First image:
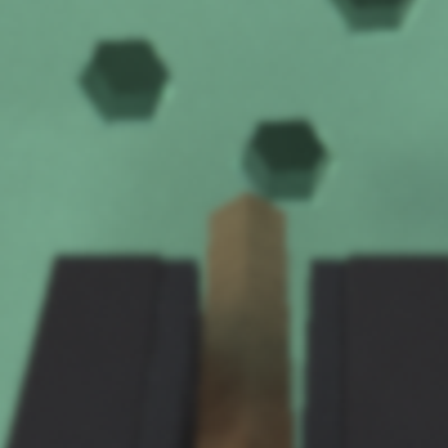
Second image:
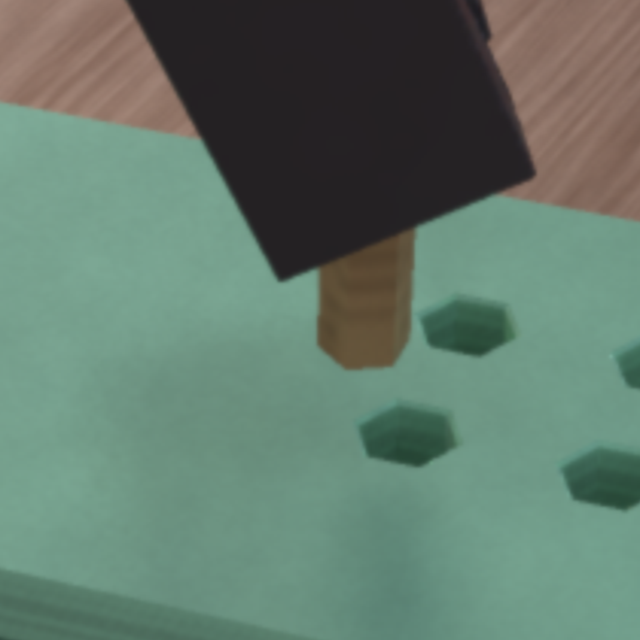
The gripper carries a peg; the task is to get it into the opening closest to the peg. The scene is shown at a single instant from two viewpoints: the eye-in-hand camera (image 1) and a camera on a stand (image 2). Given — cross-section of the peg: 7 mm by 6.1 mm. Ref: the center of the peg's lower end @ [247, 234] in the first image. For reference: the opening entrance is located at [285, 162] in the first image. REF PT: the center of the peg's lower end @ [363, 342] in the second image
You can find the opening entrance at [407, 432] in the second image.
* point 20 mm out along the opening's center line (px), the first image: [268, 272]
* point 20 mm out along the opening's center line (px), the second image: [409, 212]
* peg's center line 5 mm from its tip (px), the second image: [365, 290]
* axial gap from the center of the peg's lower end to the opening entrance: 6.9 mm
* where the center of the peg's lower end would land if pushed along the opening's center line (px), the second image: [363, 415]
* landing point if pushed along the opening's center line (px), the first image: [254, 198]

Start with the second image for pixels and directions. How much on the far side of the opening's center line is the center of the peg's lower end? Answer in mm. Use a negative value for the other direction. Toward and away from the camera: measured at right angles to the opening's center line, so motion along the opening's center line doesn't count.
2.1

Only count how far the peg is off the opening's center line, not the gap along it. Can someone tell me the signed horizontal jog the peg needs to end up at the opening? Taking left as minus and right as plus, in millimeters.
+3.3 mm

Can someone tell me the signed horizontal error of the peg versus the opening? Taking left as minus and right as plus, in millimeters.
-3.3 mm

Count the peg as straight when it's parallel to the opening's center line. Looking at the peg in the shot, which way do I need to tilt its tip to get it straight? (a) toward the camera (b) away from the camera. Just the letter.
a

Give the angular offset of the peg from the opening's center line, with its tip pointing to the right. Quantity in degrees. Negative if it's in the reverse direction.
-2

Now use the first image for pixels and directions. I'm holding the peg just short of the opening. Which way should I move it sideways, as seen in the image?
Right.

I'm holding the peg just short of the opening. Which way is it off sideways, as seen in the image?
Left.
